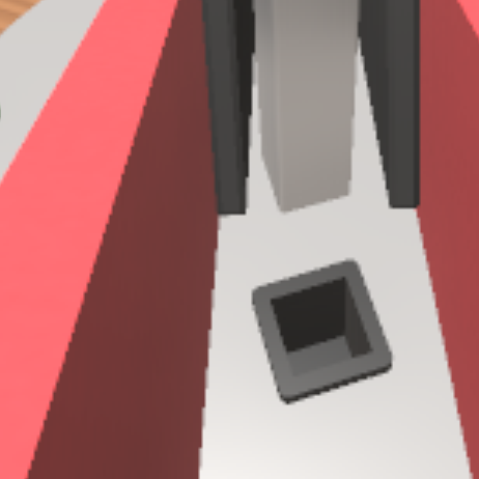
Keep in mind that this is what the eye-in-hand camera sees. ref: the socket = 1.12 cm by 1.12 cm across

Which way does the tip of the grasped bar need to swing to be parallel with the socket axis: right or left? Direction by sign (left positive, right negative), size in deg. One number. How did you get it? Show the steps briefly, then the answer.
Tip at [305, 173]
30 mm back along its center line: [303, 34]
If it were straight, that would be at [300, 36]
The difference has a component of 3.5 px right
At about 8.59 px/mm, that's 3.5 / 8.59 = 0.4 mm
Its rear end leans asin(0.4 / 30) = 1° that way, so its tip points left
=> -1

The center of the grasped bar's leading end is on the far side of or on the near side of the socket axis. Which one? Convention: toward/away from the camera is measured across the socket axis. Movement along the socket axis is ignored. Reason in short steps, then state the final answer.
Tip at [305, 173], socket at [320, 325]
Gap along the axis ≈ 13.8 mm
Pushed straight in, it lands at [307, 223]
Its miss has a component of 102.2 px to the far side
Scale that way ≈ 6.64 px/mm
Offset = 102.2 / 6.64 = 15.4 mm
=> Far side

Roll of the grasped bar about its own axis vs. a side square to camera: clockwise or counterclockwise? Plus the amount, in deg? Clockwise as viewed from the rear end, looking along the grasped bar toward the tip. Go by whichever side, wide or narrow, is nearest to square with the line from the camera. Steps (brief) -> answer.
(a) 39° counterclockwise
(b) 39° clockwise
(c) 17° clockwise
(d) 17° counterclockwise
Across its tip, its midline runs from [270, 182] to [339, 164]
Square to the camera, that would run from [269, 173] to [341, 173]
So it's rolled about 17° counterclockwise
=> d

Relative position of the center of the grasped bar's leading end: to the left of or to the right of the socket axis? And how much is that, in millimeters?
1.5 mm left
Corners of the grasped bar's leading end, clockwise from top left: [260, 152], [328, 134], [351, 194], [280, 214]
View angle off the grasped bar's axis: 32°
